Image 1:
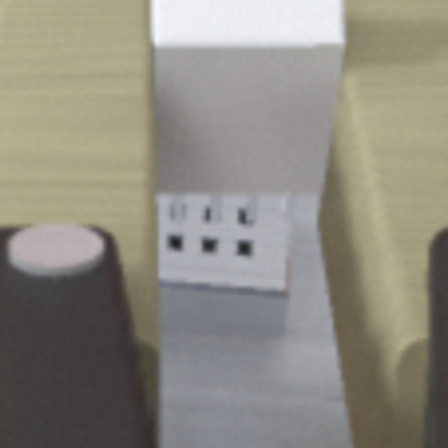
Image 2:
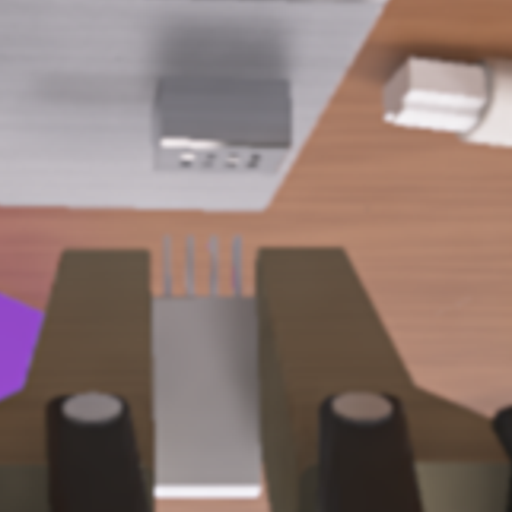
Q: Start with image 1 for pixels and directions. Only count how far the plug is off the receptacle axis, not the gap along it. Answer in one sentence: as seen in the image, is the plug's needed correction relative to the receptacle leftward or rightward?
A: Its needed correction is leftward.
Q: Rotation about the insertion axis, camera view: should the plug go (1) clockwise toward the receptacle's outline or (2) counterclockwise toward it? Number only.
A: 1
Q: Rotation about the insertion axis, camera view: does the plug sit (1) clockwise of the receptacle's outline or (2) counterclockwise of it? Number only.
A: 2
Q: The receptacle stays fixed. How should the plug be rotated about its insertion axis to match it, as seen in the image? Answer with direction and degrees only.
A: clockwise 6 degrees
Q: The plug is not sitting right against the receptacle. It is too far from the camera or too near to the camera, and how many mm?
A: Too near to the camera, by 2.6 mm.
